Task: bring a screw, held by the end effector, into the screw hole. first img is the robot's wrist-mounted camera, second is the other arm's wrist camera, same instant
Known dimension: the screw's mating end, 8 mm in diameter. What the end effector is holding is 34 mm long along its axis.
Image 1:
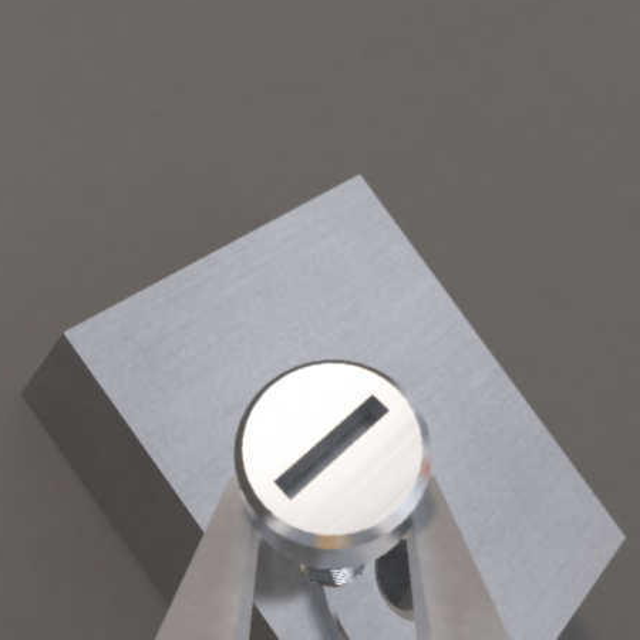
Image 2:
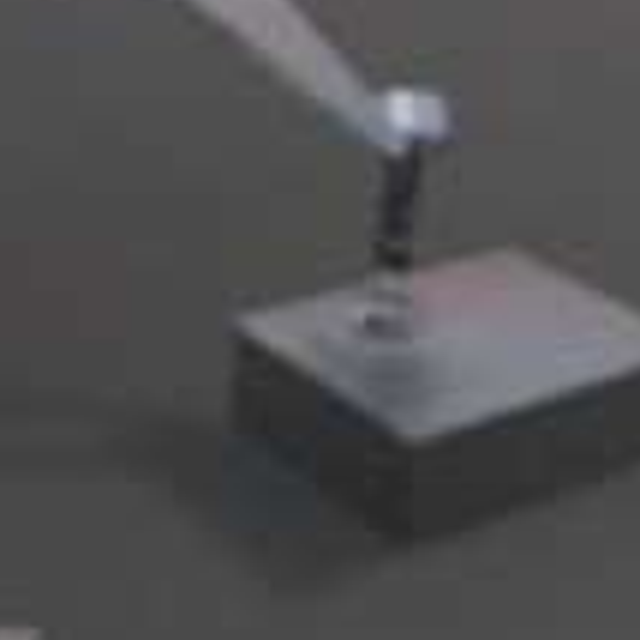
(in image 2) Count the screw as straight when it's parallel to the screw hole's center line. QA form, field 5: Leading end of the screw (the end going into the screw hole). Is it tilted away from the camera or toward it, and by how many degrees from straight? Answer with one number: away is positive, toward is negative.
-30.2°
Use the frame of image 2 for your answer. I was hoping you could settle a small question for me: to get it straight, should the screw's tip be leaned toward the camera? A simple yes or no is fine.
No
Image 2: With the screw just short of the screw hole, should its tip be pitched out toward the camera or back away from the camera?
Back away from the camera
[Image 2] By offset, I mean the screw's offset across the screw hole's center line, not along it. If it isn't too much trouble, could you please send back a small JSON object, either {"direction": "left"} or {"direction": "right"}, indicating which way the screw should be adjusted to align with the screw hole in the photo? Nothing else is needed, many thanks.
{"direction": "left"}
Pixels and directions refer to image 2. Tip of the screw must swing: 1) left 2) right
2
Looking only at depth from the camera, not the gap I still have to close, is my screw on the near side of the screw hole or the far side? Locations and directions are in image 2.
It's on the far side.
